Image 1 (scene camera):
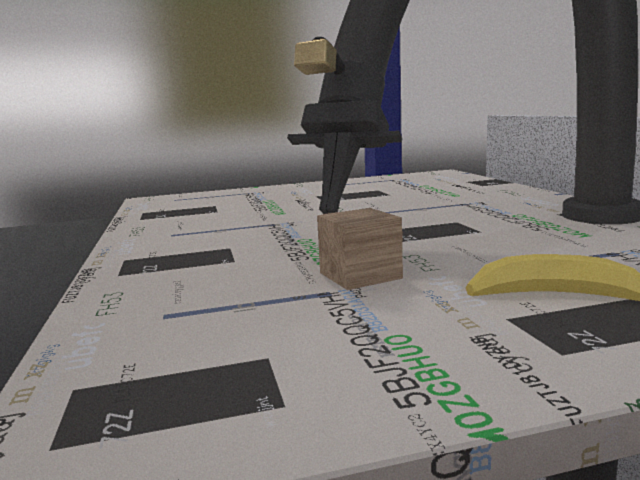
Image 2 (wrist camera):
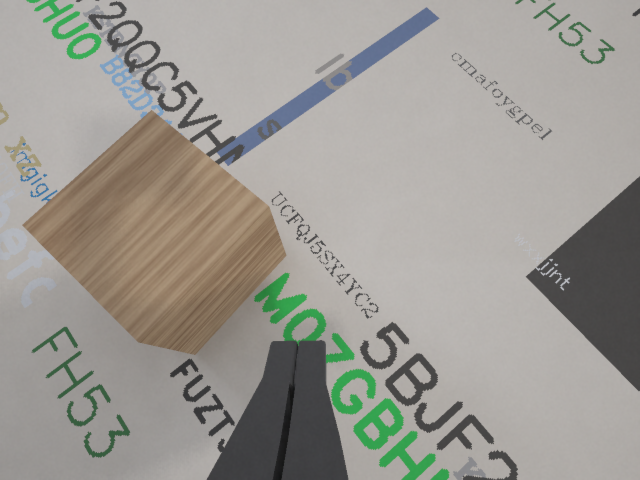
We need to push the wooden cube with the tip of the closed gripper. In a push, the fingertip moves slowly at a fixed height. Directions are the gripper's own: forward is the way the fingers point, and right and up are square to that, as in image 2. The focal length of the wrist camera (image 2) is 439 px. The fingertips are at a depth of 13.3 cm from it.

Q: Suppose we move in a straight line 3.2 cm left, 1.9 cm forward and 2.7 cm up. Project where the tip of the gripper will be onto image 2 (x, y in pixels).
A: (200, 257)

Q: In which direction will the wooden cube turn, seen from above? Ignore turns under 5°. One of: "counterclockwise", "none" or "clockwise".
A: none
